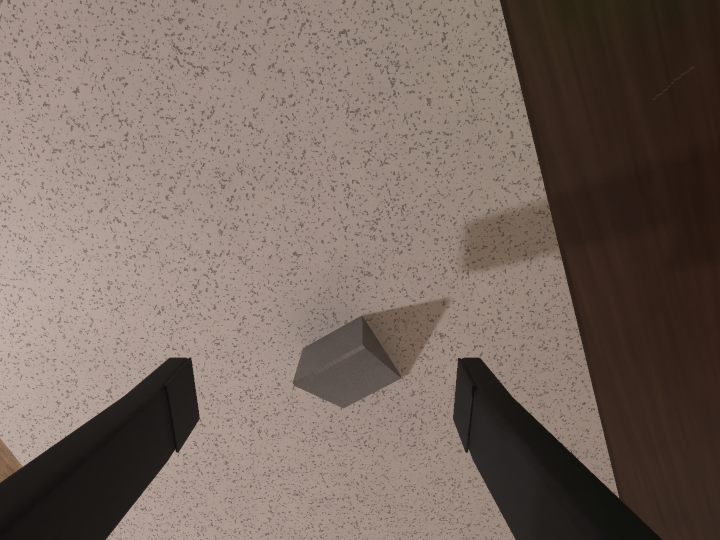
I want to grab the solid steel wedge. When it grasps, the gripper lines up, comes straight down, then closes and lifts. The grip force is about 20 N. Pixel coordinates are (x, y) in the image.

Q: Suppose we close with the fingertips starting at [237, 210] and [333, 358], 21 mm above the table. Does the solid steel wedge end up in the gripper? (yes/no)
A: no
